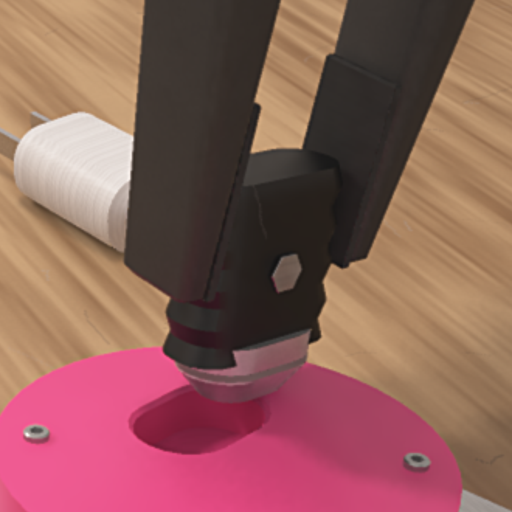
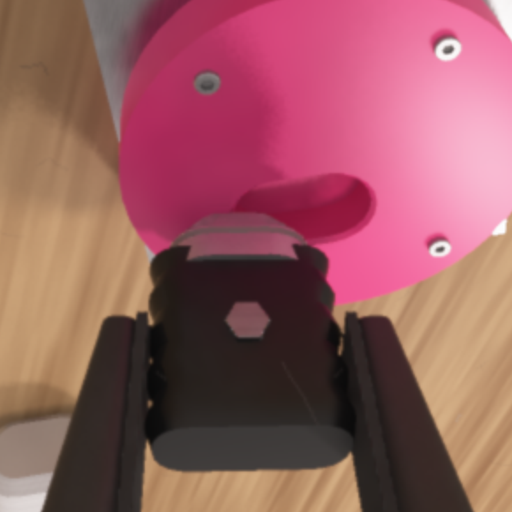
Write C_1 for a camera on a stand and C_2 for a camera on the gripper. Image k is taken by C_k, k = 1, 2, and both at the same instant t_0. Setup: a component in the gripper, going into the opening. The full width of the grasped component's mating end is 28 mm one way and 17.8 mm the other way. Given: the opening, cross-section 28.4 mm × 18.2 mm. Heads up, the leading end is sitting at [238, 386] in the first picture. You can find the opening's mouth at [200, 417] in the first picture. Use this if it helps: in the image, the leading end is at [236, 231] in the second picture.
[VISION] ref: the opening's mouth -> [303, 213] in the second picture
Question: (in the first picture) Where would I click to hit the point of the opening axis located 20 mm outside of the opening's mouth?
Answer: [211, 318]
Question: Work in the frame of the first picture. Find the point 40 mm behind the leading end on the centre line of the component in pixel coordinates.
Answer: [261, 182]
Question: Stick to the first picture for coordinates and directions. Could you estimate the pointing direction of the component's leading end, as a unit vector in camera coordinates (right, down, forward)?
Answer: [-0.05, 0.88, 0.47]
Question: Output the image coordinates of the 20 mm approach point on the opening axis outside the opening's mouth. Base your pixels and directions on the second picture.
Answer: [322, 296]
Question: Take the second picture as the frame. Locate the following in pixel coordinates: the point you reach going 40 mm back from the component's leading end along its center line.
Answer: [251, 431]
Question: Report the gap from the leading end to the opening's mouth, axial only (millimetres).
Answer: 0.7 mm
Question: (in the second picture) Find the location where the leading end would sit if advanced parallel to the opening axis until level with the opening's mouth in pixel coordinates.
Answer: [236, 229]
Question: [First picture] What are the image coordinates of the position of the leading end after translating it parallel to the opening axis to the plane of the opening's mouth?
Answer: [237, 389]
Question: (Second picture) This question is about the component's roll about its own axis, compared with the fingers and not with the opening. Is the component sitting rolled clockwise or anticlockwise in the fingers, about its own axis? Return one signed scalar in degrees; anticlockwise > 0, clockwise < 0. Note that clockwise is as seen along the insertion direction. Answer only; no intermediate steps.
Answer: -1
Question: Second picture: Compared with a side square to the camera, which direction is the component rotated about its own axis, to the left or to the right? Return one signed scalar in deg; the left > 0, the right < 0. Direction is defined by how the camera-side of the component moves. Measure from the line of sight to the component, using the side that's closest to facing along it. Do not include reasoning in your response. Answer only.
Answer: -5
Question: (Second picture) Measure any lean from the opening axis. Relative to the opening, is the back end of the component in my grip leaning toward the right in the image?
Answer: No
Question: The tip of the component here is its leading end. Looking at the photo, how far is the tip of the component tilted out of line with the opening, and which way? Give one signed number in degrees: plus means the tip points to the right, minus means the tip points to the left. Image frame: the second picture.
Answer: 3°
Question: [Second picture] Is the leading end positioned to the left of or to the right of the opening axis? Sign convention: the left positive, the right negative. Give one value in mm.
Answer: 13.9
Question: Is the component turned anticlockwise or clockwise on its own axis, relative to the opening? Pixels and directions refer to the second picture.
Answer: Clockwise
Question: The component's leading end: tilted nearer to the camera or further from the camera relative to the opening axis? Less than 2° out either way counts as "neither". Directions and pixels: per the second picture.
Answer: Nearer
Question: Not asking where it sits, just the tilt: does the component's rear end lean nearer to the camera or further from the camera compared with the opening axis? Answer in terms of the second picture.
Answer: Further
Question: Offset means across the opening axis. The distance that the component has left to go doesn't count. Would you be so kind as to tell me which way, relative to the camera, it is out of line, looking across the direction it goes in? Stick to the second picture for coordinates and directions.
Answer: Away from the camera
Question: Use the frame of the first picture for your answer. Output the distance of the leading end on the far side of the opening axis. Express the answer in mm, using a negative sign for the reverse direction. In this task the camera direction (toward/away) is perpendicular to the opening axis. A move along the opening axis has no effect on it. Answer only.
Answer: 12.5
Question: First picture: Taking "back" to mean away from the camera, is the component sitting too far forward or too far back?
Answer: too far back
